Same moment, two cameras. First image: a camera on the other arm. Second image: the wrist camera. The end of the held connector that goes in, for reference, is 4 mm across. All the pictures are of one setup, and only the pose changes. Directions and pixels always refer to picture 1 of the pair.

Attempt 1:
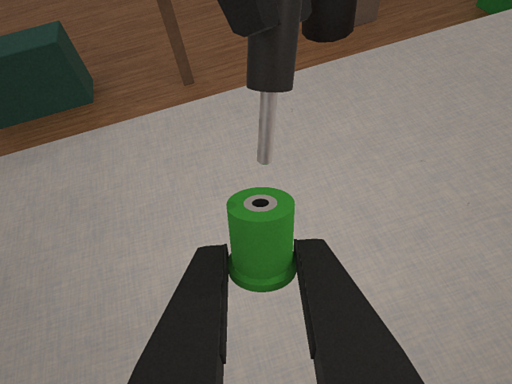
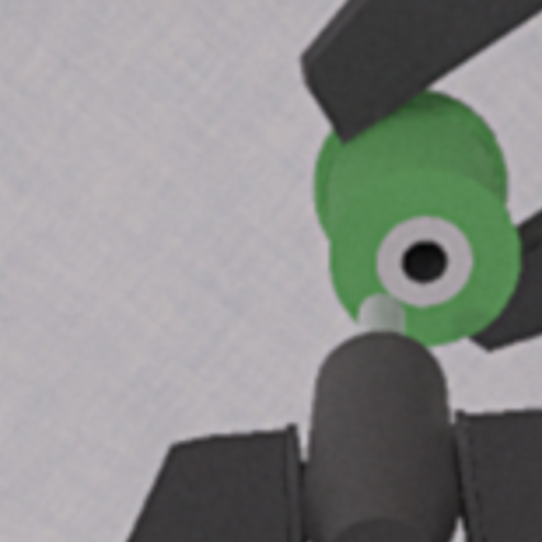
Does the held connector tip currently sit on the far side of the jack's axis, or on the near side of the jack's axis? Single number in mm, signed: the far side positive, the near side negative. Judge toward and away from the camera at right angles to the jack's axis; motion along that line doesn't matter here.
4.4
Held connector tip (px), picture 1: (264, 162)
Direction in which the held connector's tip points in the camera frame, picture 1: [-0.04, 0.81, 0.59]

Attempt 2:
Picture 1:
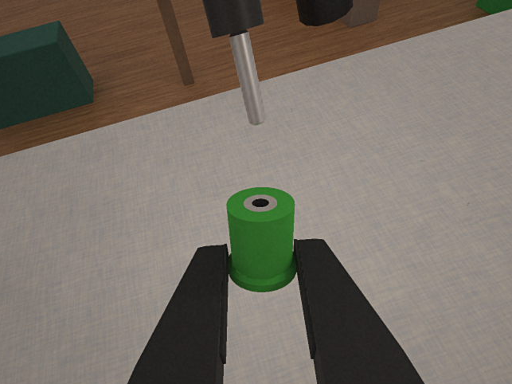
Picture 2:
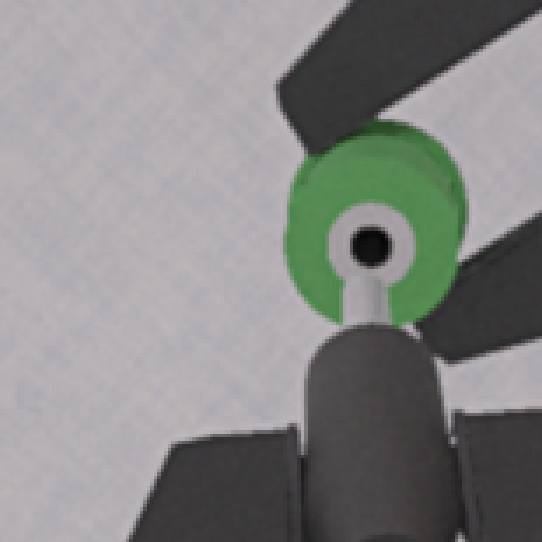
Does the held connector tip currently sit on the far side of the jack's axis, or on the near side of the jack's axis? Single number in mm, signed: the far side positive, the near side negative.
-0.2
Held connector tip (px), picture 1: (258, 123)
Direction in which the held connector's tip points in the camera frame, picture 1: [0.23, 0.80, 0.56]

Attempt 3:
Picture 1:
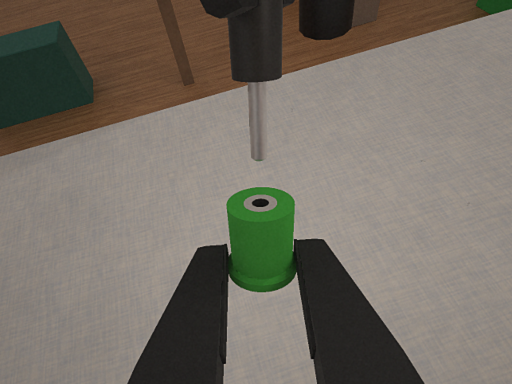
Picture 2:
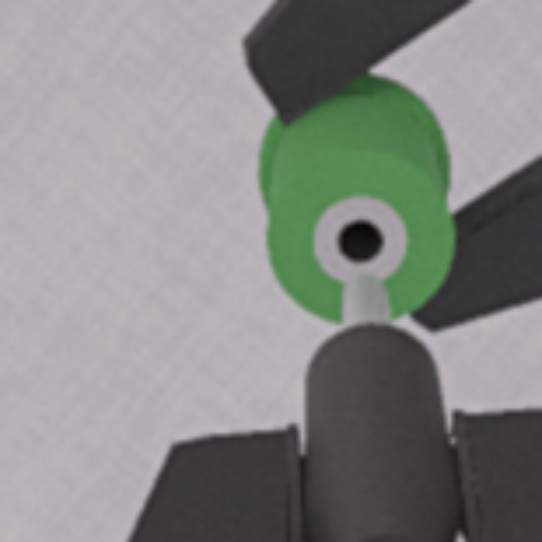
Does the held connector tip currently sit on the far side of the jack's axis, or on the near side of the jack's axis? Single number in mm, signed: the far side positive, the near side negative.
0.0
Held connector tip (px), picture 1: (259, 158)
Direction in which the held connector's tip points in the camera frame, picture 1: [0.04, 0.80, 0.60]
